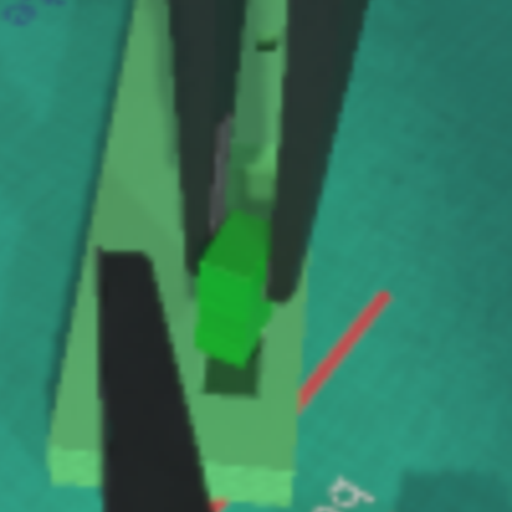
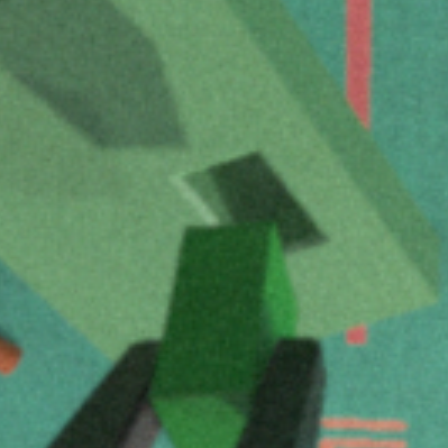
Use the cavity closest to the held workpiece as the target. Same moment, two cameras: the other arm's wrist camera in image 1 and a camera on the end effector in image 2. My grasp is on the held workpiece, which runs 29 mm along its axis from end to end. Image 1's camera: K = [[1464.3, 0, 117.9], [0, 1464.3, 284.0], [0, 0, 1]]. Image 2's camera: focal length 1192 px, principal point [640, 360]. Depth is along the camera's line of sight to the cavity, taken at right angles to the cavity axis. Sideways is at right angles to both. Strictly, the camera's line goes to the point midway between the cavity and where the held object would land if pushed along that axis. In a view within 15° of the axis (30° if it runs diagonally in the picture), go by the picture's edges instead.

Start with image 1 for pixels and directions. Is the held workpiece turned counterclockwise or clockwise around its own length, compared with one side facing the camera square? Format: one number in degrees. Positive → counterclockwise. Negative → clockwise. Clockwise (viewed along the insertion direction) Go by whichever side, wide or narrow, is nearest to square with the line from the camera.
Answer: -20.5

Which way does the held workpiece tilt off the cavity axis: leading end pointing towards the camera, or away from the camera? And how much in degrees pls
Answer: towards, 0.1°

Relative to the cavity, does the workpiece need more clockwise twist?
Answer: No.

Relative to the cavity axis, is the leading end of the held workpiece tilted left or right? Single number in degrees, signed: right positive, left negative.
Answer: -1.4
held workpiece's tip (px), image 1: [234, 331]
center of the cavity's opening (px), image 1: [232, 361]
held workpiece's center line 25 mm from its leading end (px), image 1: [240, 255]
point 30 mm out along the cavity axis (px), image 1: [236, 273]
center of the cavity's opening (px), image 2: [252, 210]
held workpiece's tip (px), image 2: [244, 267]
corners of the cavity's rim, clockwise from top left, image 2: [179, 180], [256, 154], [321, 239], [249, 262]
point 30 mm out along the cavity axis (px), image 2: [222, 378]
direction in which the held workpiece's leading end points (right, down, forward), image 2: [-0.11, -0.76, 0.64]
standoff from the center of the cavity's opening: 11 mm
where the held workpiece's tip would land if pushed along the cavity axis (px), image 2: [254, 211]
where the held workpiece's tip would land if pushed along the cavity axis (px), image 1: [232, 362]
